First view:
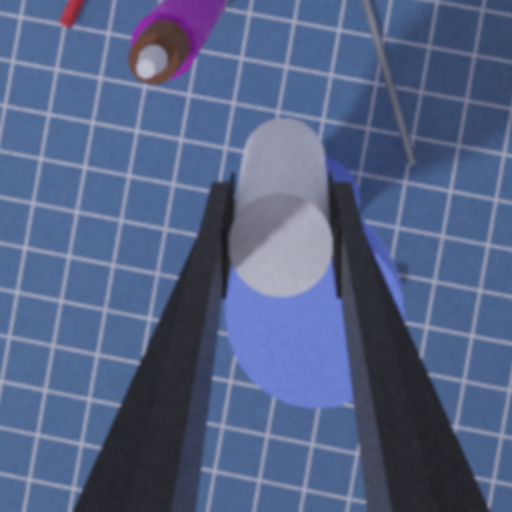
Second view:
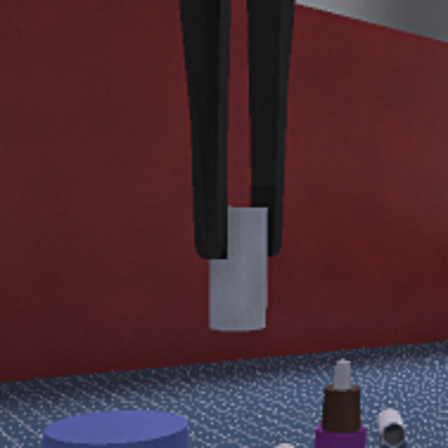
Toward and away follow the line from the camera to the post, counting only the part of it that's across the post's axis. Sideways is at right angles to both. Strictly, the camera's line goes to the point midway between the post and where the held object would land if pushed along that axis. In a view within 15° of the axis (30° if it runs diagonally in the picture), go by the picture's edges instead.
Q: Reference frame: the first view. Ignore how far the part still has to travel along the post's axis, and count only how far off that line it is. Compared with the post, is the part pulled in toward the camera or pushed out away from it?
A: Pushed out

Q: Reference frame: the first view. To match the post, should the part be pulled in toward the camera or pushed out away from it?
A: Pulled in

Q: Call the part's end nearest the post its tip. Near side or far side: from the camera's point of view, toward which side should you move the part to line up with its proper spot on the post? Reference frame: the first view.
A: Near side

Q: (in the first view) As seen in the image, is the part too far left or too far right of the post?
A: Too far right

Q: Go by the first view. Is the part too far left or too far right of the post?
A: right
